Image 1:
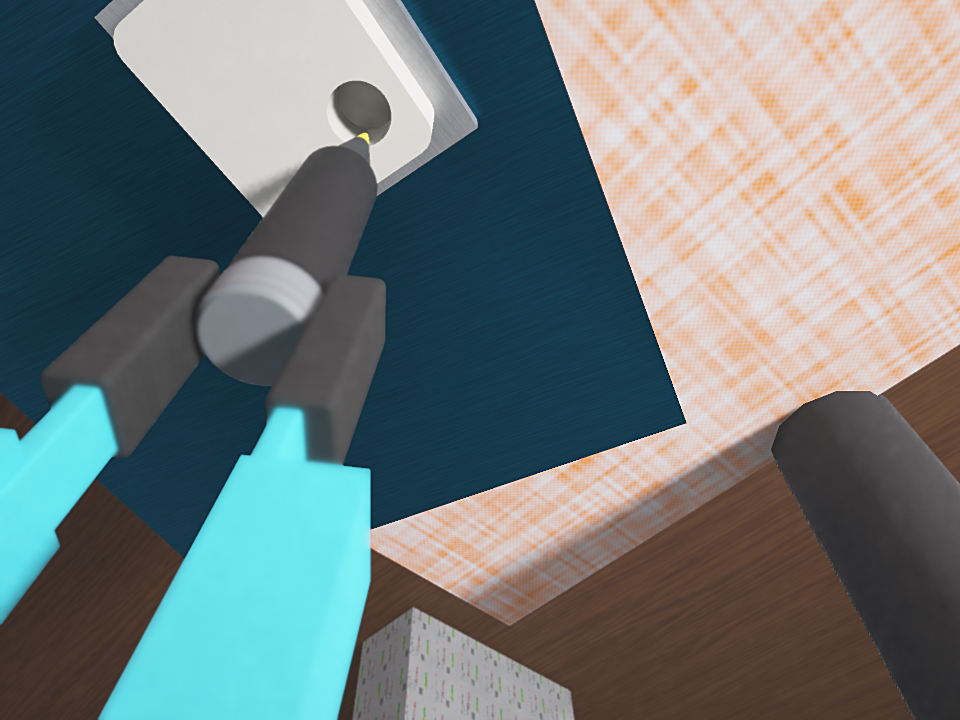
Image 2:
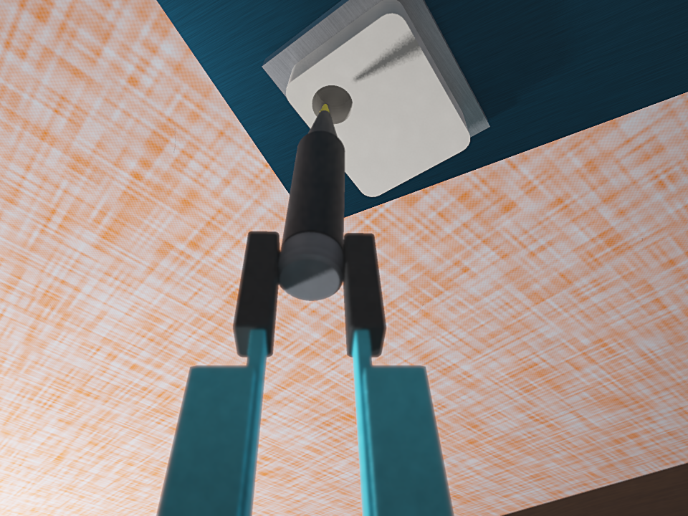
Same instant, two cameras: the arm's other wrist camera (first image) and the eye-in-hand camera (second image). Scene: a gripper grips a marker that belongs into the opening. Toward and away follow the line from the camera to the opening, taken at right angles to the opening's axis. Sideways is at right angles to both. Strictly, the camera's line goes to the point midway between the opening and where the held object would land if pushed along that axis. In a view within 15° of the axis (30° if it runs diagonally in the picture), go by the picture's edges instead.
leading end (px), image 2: (325,105)
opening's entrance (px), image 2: (332,105)
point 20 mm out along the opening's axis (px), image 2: (329,125)
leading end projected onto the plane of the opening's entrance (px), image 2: (326,97)
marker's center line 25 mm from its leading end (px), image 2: (322,132)
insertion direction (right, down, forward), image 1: [-0.02, -0.57, 0.82]

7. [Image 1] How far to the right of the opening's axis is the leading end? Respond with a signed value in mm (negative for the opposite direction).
4.1

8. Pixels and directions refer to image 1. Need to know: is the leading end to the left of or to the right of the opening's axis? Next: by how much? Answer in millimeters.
4.1 mm right
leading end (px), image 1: (364,136)

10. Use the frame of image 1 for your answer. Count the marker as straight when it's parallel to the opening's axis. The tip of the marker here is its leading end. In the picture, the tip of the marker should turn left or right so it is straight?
left
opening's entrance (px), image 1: (359,114)
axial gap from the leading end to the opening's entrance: 9.0 mm
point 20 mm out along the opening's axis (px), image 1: (349,133)
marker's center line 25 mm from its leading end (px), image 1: (350,163)

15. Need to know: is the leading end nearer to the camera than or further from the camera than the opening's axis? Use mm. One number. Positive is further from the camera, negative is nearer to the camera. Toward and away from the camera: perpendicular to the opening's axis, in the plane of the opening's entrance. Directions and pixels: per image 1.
2.1

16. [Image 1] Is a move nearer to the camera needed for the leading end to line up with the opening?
yes
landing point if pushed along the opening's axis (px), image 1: (368,127)

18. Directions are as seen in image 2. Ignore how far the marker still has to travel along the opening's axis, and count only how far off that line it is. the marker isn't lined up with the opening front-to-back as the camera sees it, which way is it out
forward, toward the camera

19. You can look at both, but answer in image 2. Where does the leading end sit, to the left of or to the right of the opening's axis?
left

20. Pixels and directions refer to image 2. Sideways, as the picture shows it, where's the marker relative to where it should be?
Too far left
